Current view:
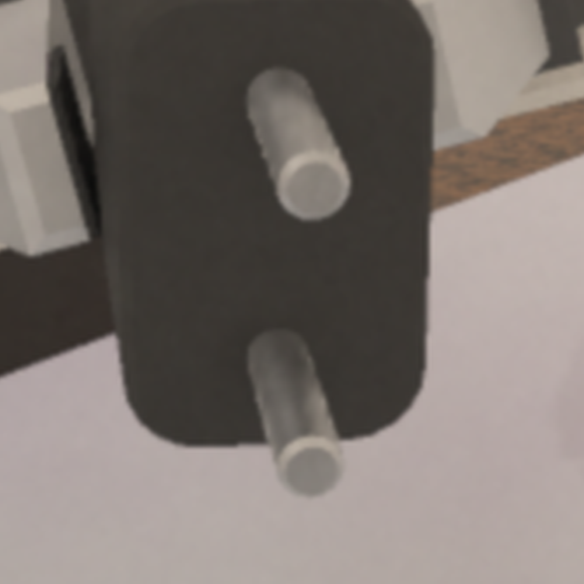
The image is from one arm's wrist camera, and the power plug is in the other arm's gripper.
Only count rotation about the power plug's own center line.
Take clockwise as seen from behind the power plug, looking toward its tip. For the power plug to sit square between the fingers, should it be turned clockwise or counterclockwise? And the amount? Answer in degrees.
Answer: Clockwise, 13.6°
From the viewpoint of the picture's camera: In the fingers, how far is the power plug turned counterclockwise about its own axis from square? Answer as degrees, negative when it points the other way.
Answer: -13.6
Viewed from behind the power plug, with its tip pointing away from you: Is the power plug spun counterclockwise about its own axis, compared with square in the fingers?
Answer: Yes
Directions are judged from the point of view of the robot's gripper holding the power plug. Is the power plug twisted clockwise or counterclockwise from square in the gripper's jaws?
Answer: Counterclockwise
